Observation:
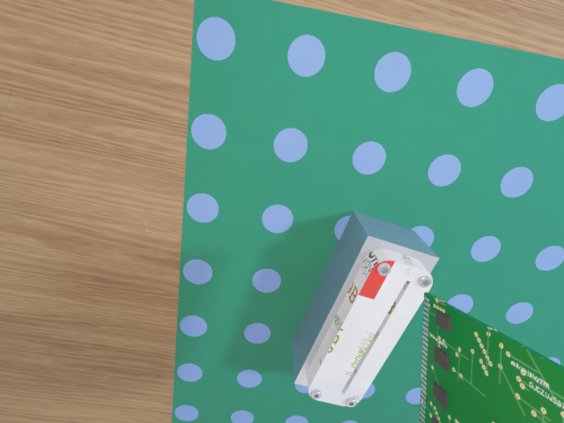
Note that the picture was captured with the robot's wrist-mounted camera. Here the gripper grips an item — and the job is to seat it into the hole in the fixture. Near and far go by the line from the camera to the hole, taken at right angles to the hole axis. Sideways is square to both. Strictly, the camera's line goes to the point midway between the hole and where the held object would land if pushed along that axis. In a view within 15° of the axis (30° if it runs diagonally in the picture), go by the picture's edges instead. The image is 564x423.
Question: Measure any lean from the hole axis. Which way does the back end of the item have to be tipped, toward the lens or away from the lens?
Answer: Away from the lens
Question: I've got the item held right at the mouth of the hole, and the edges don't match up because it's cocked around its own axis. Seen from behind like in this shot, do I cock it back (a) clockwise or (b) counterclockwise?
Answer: a
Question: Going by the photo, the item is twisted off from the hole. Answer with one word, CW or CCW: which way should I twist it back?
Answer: CW
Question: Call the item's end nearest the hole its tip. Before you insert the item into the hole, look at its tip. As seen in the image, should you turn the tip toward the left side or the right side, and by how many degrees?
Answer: The right side, 13 degrees
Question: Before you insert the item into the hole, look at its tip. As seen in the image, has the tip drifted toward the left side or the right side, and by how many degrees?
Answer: The left side, 13 degrees
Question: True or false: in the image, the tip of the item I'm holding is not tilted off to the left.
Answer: False
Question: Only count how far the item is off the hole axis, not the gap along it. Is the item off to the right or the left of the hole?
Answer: It's off to the right.
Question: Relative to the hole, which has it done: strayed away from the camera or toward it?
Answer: toward
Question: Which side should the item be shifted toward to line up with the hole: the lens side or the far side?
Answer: the far side
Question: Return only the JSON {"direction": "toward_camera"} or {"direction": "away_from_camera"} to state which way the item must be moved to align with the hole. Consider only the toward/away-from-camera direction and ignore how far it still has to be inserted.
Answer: {"direction": "away_from_camera"}
